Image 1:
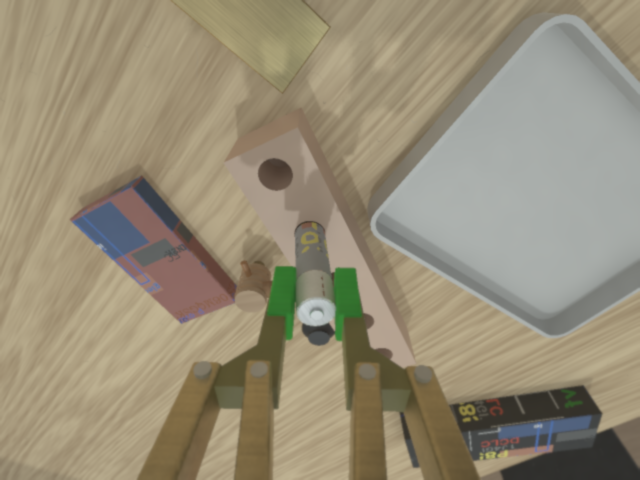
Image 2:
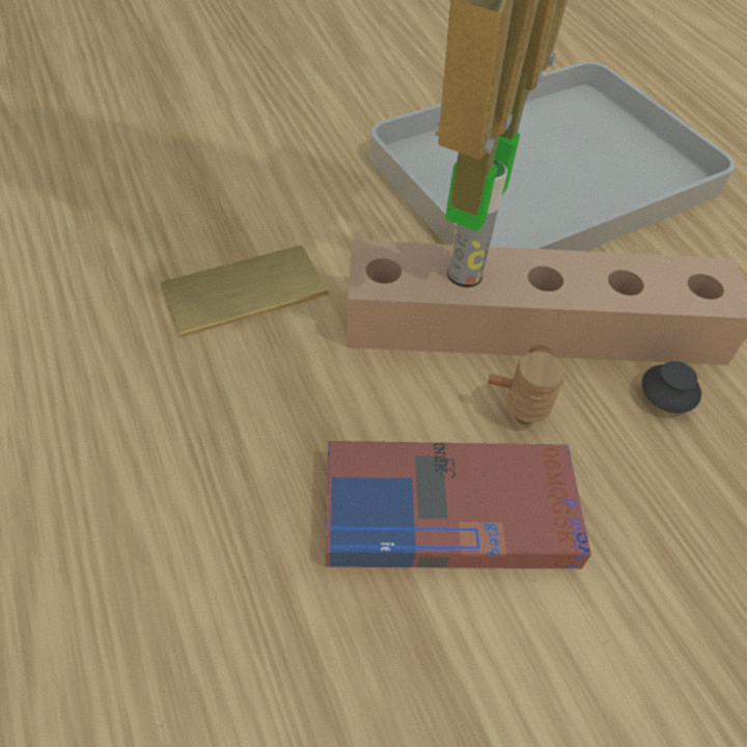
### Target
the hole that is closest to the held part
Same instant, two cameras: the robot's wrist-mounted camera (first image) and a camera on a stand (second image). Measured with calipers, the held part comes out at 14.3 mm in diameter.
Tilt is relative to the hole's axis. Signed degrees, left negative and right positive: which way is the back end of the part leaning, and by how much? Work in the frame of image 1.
+4.2°
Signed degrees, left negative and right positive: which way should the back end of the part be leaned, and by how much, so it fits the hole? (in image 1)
-4.2°
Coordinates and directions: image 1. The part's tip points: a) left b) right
a
